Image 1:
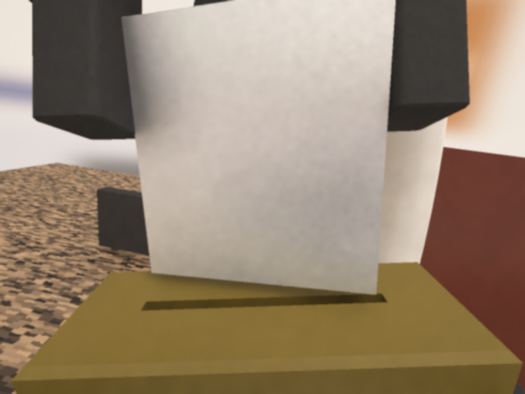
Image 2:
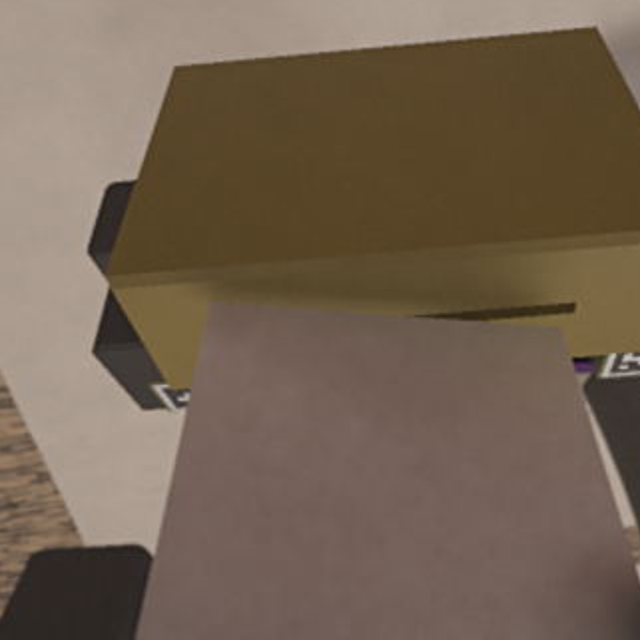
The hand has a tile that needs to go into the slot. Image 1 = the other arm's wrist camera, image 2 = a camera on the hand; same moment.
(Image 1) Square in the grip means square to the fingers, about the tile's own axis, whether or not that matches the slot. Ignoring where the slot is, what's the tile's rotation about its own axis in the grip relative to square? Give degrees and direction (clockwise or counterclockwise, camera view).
11° clockwise

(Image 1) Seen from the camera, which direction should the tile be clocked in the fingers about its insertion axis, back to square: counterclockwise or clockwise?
counterclockwise

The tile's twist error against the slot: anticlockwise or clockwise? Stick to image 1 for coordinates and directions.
The twist error is clockwise.

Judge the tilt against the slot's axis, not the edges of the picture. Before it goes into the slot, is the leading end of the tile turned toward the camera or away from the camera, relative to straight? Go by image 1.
toward

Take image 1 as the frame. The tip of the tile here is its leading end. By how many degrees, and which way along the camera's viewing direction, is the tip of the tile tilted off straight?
5° toward the camera

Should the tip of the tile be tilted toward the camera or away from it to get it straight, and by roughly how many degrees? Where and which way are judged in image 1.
Away from the camera, 5°

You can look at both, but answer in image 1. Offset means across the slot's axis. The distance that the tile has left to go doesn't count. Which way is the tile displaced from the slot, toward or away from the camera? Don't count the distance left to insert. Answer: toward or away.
away

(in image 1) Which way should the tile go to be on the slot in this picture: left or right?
right

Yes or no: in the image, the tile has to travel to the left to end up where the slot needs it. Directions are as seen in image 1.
No

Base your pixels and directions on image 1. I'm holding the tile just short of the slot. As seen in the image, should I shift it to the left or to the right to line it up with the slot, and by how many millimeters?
To the right, 2 mm
